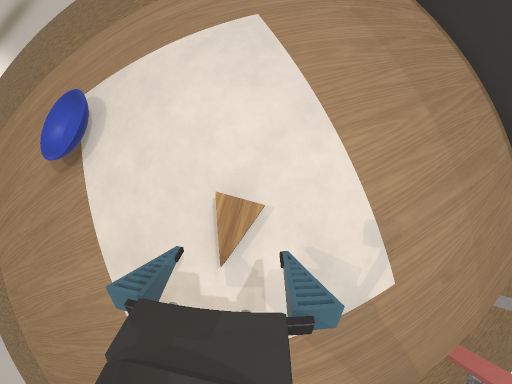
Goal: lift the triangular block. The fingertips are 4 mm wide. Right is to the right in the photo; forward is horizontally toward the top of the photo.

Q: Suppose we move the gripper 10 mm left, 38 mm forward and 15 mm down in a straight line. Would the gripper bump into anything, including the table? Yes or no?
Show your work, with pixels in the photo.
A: Path of the gripper's tip: (230, 252) to (221, 203)
Height above the table: 55 mm to 39 mm
Nothing is in the way.
Answer: No
